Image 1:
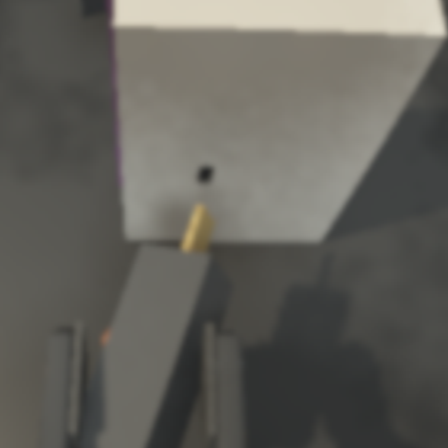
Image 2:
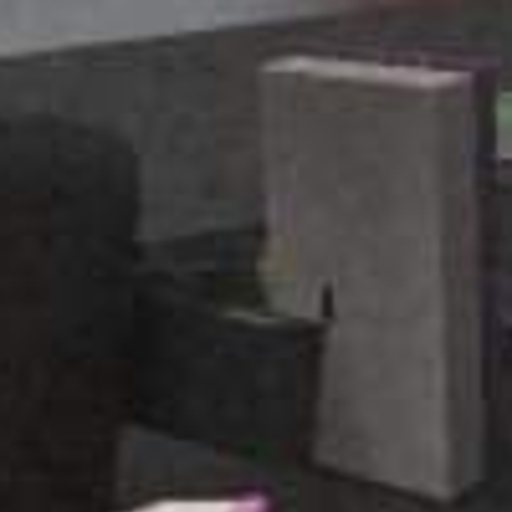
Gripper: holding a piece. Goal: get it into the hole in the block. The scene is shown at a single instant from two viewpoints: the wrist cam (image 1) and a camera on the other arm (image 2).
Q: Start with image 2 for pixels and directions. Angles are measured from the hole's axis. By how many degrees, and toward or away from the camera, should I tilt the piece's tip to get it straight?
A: 16 degrees, away from the camera.
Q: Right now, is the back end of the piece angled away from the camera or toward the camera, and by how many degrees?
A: Away from the camera, 16 degrees
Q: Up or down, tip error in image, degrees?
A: Down 9°
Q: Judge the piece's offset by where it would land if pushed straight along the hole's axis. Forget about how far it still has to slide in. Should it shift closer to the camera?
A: No
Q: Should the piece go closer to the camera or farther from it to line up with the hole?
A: Farther
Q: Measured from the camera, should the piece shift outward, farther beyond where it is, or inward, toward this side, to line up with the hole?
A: Outward
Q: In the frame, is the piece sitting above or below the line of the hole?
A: Above
